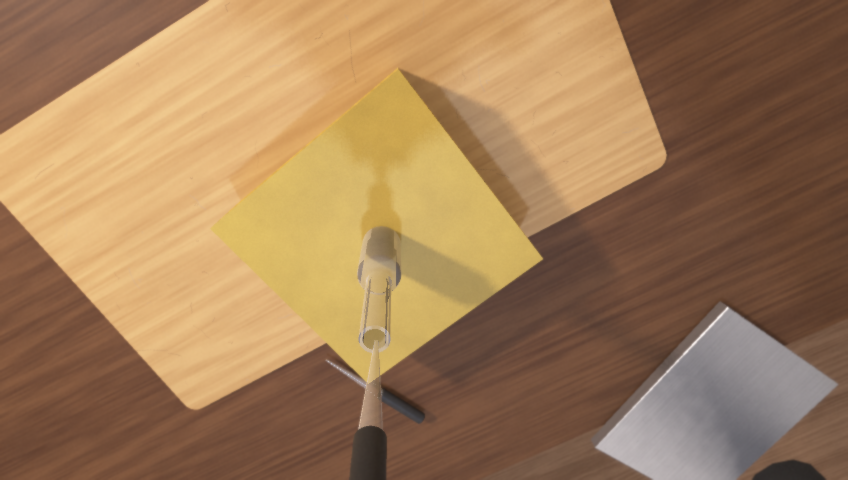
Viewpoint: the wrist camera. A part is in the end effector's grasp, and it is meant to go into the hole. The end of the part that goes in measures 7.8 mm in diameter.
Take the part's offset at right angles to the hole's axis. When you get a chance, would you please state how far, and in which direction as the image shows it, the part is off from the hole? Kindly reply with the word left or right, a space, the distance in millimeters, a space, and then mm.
right 1 mm
